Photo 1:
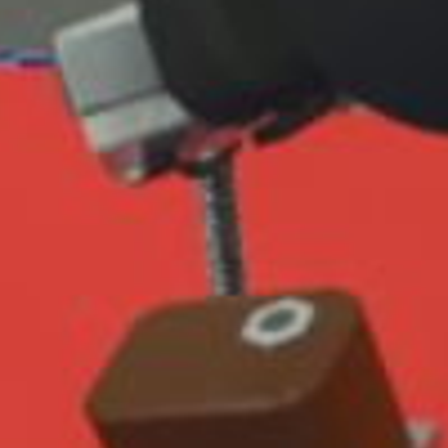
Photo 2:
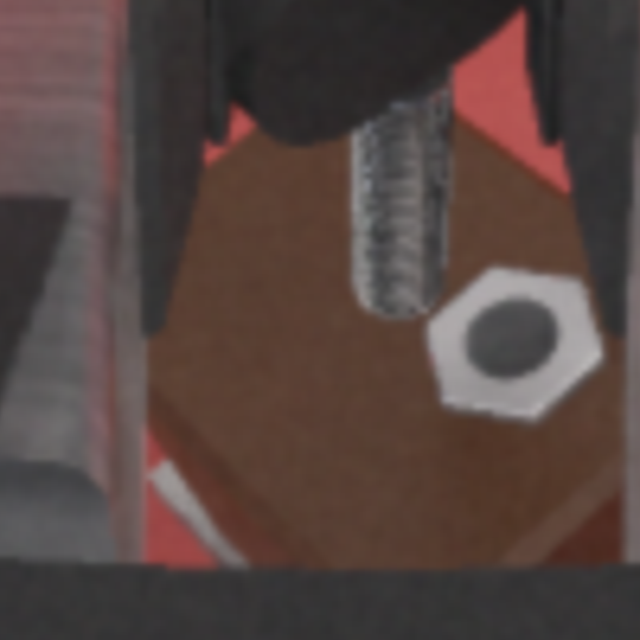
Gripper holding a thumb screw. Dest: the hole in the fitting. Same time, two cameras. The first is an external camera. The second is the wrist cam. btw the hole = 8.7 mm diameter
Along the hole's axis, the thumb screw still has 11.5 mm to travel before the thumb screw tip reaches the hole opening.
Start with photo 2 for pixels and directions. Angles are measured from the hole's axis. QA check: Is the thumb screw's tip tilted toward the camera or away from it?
The tip is tilted 6° away from the camera.
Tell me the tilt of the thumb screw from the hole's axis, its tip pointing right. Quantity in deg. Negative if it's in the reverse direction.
-13
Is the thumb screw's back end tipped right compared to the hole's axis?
Yes
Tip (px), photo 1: (230, 294)
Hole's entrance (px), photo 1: (276, 320)
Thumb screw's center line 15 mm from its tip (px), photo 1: (222, 229)
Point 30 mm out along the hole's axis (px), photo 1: (230, 203)
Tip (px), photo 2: (399, 282)
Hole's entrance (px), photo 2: (511, 338)
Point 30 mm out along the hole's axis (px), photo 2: (437, 135)
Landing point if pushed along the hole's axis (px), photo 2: (428, 352)
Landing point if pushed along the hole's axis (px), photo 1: (248, 338)
